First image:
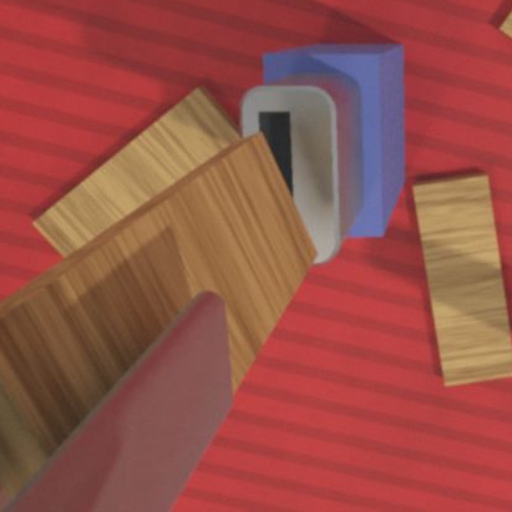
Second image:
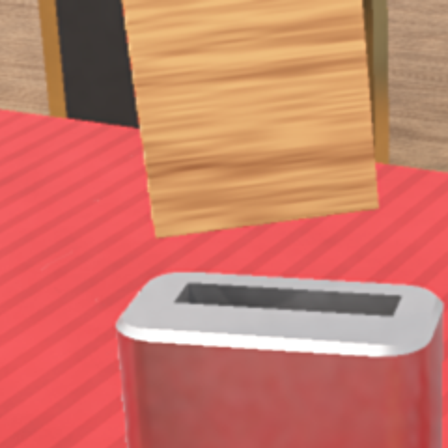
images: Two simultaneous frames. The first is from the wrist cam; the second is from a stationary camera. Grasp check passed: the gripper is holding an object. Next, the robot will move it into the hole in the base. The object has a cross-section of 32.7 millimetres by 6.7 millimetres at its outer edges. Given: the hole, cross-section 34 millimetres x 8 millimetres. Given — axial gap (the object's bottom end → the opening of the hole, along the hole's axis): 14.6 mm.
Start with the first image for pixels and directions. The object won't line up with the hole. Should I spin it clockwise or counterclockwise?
Spin it 21° clockwise.
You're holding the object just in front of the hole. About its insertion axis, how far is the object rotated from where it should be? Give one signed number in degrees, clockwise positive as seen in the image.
-21°
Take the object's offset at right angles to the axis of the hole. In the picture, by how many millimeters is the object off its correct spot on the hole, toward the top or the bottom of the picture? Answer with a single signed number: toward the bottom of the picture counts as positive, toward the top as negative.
+1.9 mm
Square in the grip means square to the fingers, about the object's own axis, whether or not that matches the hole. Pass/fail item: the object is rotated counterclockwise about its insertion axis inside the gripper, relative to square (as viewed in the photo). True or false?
True
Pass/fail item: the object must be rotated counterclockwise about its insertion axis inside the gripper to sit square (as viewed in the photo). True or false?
False
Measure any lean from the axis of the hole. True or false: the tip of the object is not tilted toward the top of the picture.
False
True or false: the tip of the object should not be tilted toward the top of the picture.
True
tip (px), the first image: (277, 198)
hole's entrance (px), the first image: (277, 177)
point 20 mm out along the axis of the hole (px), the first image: (253, 196)
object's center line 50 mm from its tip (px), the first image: (191, 292)
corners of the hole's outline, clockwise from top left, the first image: (258, 111), (290, 111), (295, 240), (264, 240)
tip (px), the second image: (265, 217)
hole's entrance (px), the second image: (287, 299)
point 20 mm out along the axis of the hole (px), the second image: (282, 174)
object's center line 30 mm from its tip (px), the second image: (243, 12)
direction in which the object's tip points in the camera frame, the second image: [0.09, 0.90, 0.43]
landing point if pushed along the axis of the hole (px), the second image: (269, 308)
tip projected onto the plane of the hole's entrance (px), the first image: (292, 184)
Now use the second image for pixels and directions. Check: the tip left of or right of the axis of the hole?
left
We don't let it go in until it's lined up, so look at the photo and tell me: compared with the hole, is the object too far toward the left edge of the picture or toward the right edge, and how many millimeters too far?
Toward the left edge, 2.8 mm
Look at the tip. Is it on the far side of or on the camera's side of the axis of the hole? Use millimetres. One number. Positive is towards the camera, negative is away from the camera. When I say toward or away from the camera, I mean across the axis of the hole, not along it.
3.4
